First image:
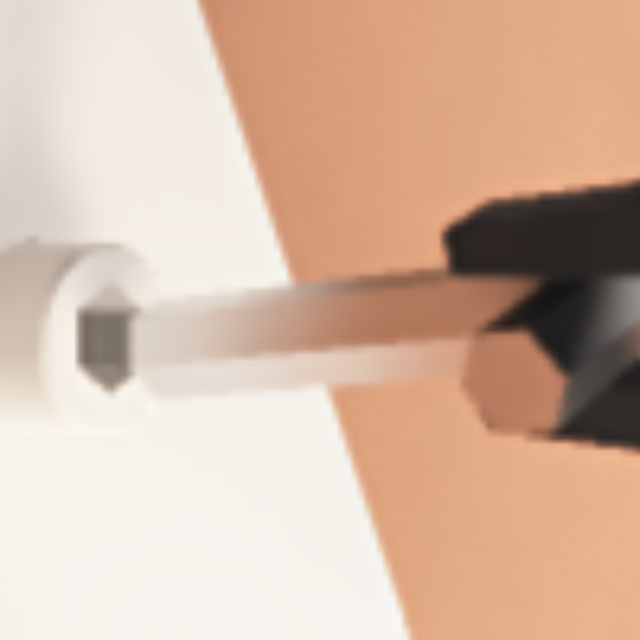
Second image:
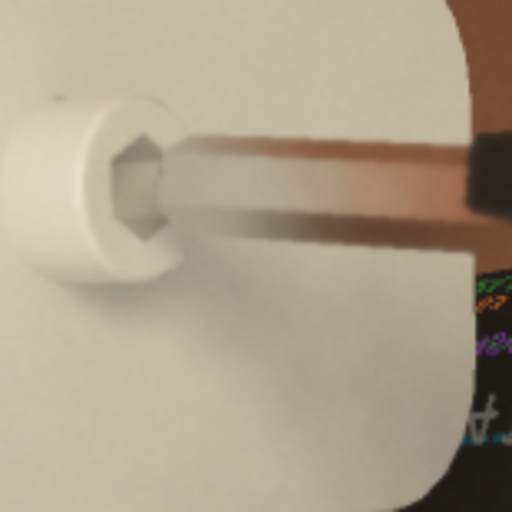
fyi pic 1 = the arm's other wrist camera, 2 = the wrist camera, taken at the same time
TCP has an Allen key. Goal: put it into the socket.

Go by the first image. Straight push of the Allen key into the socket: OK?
Not yet. Swing the Allen key's rear end 6° toward the bottom of the picture, pivoting on its leading end. Twist it 8° counterclockwise, as seen from its rear end. Shift the Allen key 0.6 mm toward the top of the picture. Then slide it straight in.
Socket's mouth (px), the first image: (111, 338)
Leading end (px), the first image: (156, 350)
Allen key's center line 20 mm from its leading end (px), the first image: (424, 323)
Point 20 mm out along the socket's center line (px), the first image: (368, 346)
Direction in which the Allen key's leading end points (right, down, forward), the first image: [-0.83, 0.08, 0.54]
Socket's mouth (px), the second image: (144, 188)
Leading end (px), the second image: (180, 183)
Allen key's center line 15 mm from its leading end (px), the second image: (381, 194)
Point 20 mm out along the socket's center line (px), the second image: (395, 178)
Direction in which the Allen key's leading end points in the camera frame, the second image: [-0.87, -0.05, 0.48]
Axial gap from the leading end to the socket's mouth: 3.6 mm
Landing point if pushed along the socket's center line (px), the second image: (137, 185)
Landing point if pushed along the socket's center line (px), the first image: (112, 348)
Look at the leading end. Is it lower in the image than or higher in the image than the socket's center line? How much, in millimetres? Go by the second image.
0.2 mm higher
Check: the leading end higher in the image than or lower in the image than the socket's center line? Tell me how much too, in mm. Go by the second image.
0.2 mm higher
